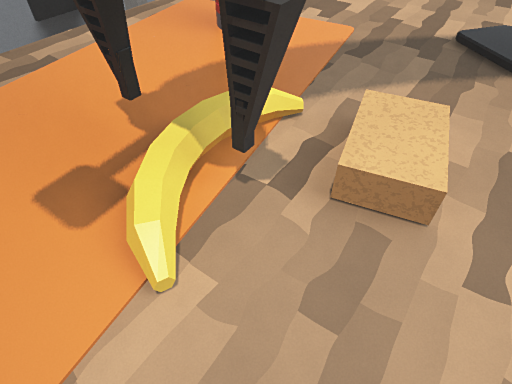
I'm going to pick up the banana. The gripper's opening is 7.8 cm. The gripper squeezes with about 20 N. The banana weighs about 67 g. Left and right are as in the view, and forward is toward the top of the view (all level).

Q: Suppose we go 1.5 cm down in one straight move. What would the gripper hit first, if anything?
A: Nothing
